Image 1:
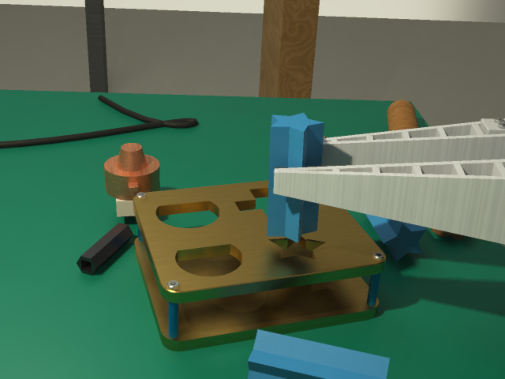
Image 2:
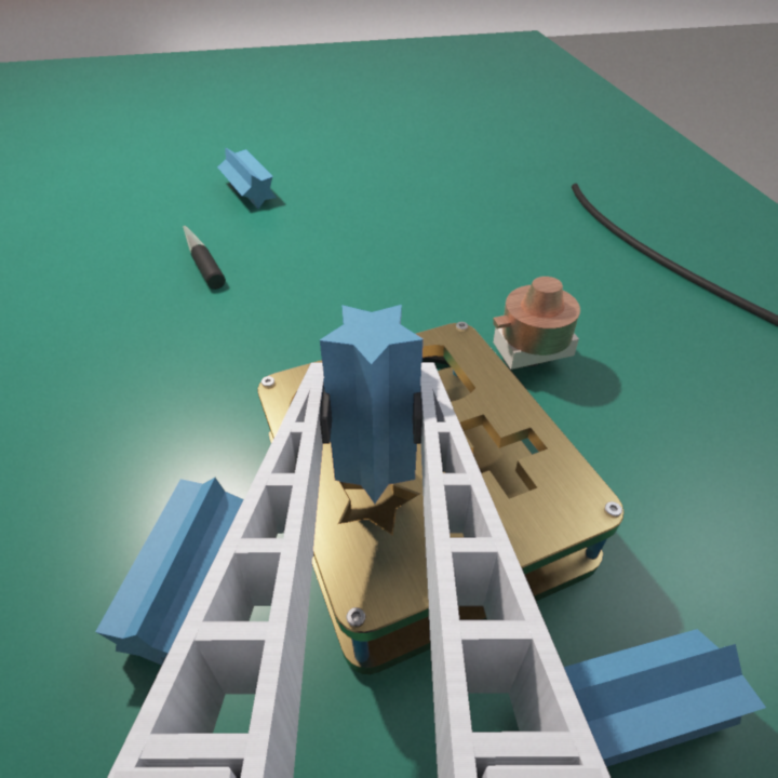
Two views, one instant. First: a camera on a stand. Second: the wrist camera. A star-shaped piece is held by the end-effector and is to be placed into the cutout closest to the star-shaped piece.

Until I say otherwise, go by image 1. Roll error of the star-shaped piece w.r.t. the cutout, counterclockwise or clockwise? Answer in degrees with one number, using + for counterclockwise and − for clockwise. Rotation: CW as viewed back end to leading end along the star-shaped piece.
-22

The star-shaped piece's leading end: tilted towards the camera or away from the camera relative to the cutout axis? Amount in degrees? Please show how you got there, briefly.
Leading end at (289,229)
50 mm back along its center line: (293,141)
If it were straight, that would be at (297,142)
The difference has a component of 0.9 px away from the camera
At about 0.79 px/mm, that's 0.9 / 0.79 = 1.1 mm
Its back end leans asin(1.1 / 50) = 1° that way, so its leading end points towards the camera
Answer: 1° towards
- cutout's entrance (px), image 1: (297,245)
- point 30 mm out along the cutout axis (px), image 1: (302,196)
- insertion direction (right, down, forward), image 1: [-0.05, 0.89, 0.46]
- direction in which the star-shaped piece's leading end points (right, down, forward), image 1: [-0.02, 0.90, 0.43]
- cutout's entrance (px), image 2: (374,497)
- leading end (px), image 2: (374,469)
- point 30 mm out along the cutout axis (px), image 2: (371,443)
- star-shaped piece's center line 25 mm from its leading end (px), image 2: (373,420)
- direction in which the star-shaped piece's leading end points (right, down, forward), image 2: [0.00, 0.73, 0.68]
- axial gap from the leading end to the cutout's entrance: 9.4 mm
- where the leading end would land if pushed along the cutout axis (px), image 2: (375,485)
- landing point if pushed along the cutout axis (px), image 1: (288,244)

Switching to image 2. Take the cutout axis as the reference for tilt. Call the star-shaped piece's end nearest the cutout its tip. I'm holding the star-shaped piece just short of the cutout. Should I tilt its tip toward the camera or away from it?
Away from the camera.

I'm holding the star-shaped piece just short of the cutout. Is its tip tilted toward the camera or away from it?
Toward the camera.
